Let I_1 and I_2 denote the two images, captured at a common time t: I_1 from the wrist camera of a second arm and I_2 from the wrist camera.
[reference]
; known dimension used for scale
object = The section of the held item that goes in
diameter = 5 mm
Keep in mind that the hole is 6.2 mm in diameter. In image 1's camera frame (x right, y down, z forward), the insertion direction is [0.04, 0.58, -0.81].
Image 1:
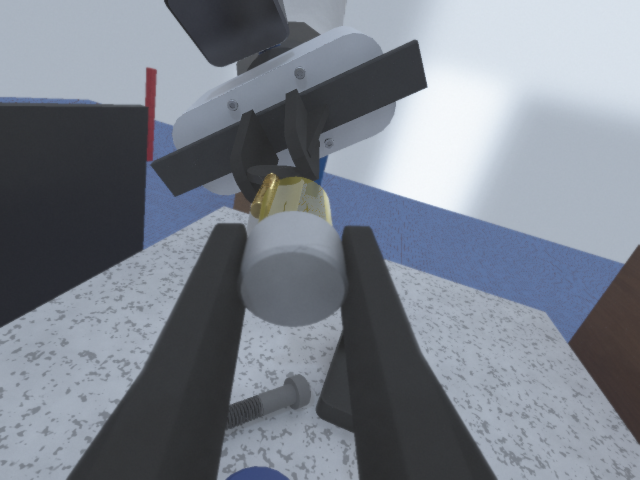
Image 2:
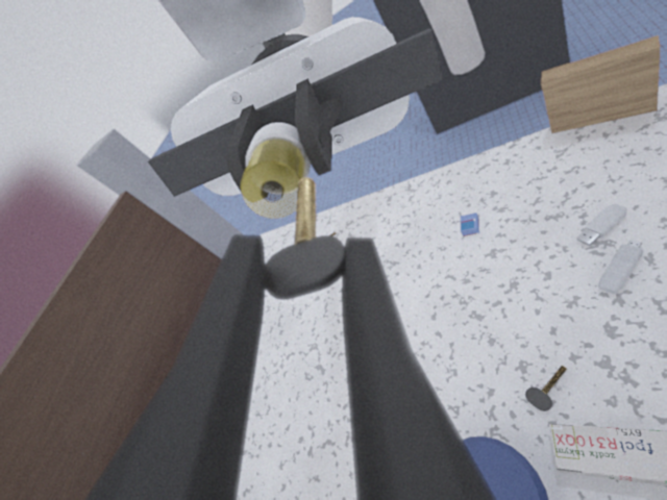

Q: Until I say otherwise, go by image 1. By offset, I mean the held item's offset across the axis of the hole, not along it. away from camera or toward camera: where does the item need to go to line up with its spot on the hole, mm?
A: toward camera, 2.9 mm
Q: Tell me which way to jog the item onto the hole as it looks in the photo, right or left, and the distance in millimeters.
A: Right, 9.2 millimeters
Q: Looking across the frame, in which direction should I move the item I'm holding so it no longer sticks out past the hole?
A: To the right.
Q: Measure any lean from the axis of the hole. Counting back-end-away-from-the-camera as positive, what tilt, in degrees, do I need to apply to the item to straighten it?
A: -6.4 degrees
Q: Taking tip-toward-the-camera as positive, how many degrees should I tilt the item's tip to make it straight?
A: -6.4 degrees
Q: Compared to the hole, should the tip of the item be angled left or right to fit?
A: Right.
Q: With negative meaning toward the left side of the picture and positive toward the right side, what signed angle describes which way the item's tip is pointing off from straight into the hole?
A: -4.2°
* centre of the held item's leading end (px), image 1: (259, 211)
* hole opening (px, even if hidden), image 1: (296, 207)
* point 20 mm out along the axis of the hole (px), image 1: (297, 174)
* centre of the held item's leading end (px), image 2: (306, 184)
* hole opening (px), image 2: (272, 191)
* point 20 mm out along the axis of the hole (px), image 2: (264, 230)
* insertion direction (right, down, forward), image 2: [-0.05, -0.57, 0.82]
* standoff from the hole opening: 0.5 mm
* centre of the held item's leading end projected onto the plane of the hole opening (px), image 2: (306, 184)
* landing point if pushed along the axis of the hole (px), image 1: (259, 212)
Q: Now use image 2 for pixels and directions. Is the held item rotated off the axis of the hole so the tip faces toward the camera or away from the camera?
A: toward
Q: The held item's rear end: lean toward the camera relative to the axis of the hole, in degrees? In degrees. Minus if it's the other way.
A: -7.6
